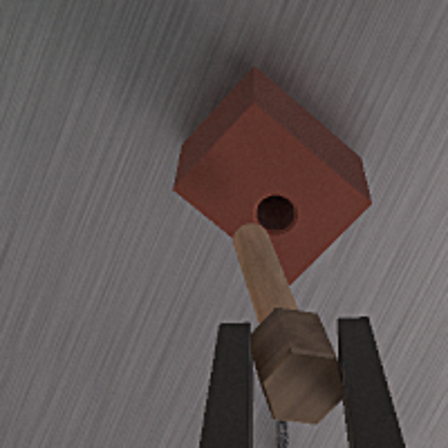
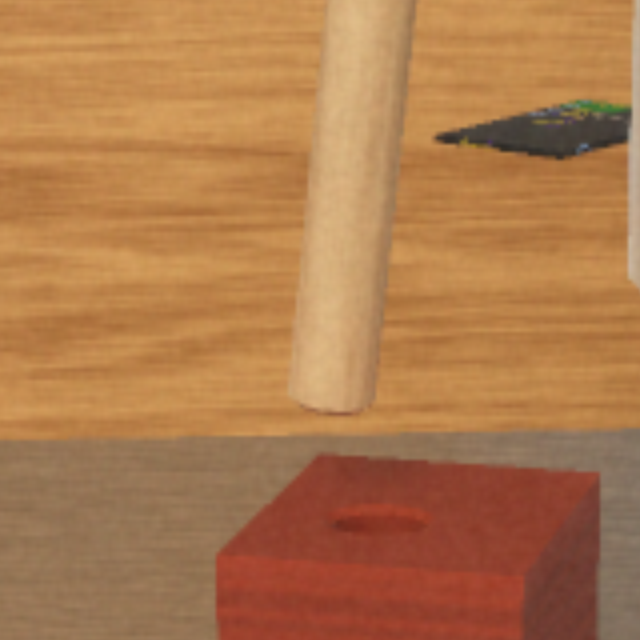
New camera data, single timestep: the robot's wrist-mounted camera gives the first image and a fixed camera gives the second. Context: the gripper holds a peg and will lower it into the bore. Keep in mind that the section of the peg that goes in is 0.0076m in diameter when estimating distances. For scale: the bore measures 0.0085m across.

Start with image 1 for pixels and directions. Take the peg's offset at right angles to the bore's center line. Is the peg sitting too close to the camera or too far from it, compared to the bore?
Too far
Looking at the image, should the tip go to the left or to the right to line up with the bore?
right
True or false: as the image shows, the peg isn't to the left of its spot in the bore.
False
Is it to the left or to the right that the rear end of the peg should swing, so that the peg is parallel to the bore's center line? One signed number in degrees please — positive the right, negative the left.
-8
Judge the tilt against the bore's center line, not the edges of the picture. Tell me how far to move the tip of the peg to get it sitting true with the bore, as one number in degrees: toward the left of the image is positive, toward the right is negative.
-8°
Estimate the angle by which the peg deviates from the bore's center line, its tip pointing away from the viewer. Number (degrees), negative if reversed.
2
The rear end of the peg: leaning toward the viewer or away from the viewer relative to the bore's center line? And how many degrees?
toward, 2°
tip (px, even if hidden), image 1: [250, 239]
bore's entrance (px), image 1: [275, 214]
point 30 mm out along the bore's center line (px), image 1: [277, 272]
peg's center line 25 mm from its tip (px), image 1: [267, 285]
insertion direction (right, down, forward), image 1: [0.01, -0.36, 0.93]
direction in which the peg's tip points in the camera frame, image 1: [-0.12, -0.32, 0.94]
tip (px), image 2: [330, 403]
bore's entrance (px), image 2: [378, 519]
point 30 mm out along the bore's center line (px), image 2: [379, 176]
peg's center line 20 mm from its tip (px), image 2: [353, 182]
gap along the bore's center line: 9 mm
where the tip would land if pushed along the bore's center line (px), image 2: [330, 507]
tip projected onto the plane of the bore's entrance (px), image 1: [250, 222]
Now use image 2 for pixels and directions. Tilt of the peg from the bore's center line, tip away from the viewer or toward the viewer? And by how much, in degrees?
away, 6°
